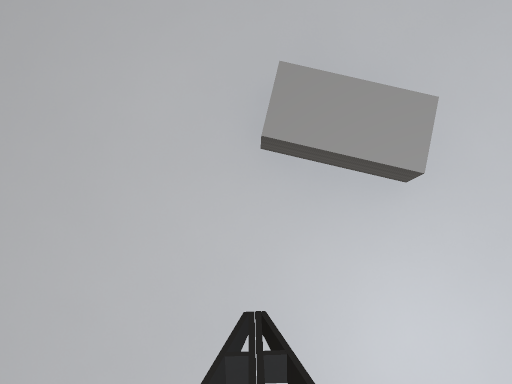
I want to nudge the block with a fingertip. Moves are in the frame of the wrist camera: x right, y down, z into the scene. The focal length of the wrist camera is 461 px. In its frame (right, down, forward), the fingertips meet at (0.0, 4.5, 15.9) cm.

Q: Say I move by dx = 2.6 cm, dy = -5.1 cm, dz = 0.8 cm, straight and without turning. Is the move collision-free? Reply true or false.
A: true
